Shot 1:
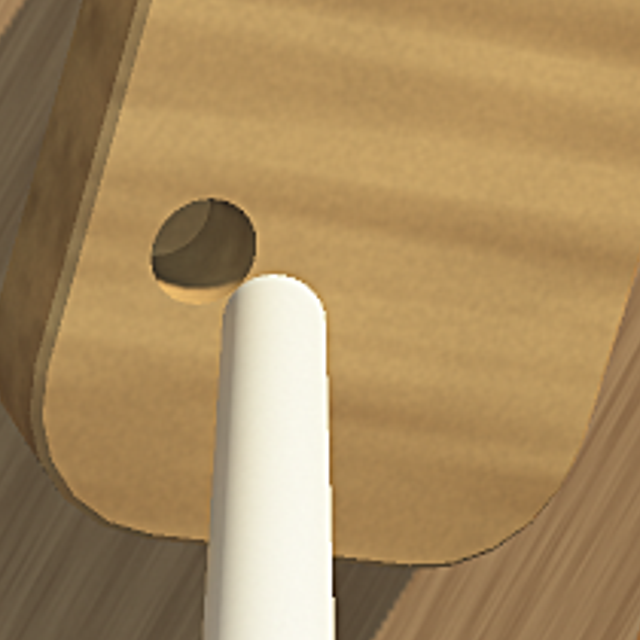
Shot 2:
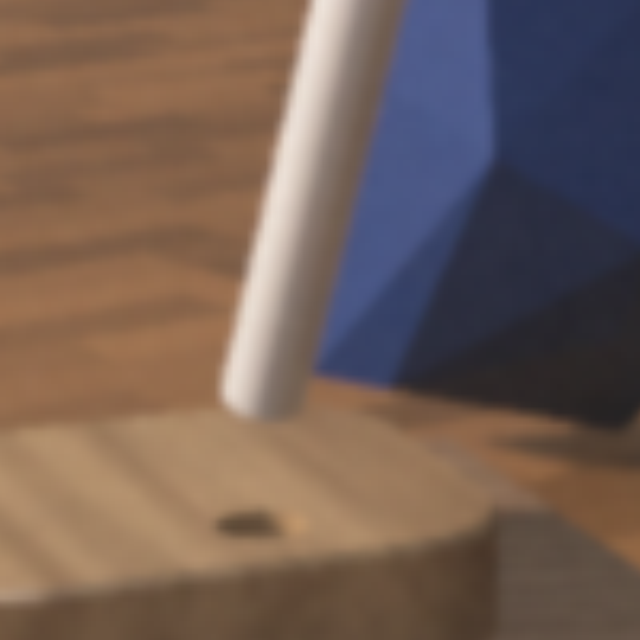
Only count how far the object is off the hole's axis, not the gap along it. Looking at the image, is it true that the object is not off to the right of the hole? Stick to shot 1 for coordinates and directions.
No
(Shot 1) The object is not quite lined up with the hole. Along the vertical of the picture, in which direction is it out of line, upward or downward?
Downward
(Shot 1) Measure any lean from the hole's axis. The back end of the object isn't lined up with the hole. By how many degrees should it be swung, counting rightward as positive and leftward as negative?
+21°
